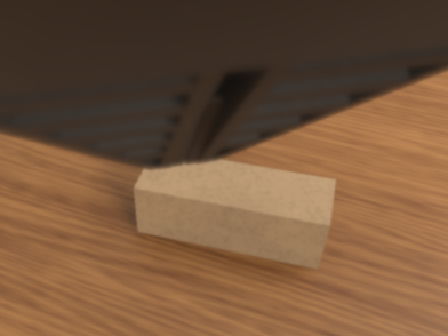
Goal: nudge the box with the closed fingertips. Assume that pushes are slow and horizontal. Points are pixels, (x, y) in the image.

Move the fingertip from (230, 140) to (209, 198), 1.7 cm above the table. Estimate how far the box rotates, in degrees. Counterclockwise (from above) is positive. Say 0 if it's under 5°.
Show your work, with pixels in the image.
In the image, it goes mostly down.
The center of mass is at (233, 206). Projected to the push's height, it's at (234, 202).
The push's line passes left of the center of mass.
Pushing down, left of the center of mass, turns it counterclockwise.
Answer: 29
